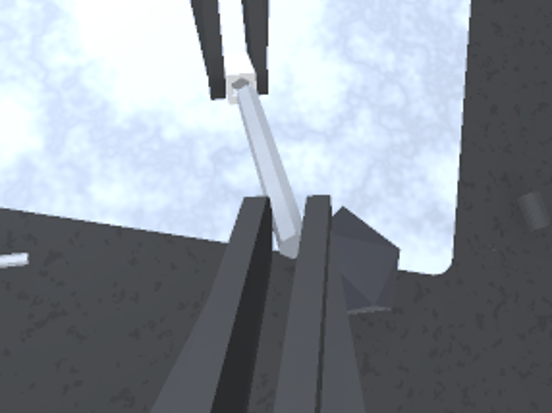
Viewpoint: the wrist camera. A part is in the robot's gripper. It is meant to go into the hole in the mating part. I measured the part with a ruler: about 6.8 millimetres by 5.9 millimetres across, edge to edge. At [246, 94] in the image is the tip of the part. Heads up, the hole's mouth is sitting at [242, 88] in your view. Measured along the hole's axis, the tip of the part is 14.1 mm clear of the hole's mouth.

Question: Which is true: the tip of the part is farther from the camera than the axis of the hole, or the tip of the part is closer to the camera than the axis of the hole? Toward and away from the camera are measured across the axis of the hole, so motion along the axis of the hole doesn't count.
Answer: Closer

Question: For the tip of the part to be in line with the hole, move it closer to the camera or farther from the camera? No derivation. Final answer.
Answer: Farther

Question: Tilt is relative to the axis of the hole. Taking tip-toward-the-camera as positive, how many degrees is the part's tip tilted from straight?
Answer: 2 degrees

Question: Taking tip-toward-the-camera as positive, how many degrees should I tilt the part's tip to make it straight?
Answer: -2 degrees

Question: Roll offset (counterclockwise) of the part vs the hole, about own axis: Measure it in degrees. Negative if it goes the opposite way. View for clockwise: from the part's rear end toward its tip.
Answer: -5
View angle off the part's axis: 23 deg
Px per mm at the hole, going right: 3.1
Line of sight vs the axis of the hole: 20 deg
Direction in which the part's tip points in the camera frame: [-0.27, -0.32, 0.91]
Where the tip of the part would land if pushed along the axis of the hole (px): [241, 80]
